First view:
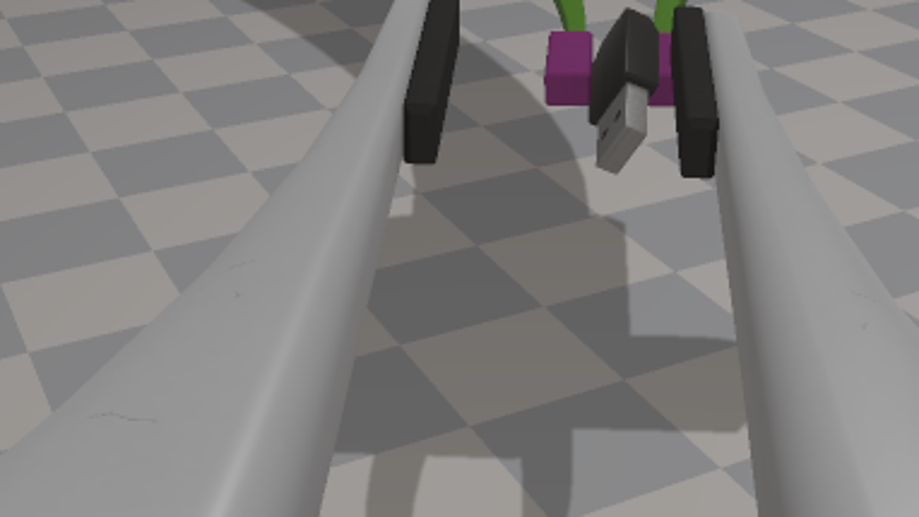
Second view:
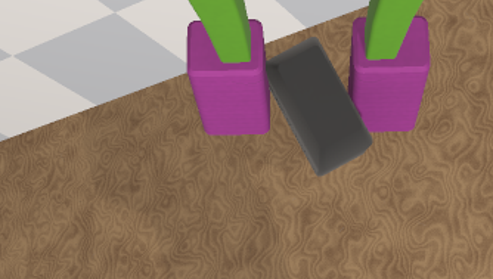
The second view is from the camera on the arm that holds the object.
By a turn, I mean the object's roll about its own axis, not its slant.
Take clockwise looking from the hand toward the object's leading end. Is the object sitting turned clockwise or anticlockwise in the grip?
Anticlockwise

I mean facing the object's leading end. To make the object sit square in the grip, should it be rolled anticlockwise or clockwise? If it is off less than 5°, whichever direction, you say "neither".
Anticlockwise

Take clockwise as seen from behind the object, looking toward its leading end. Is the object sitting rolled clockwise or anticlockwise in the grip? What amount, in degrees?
Anticlockwise, 27.3°
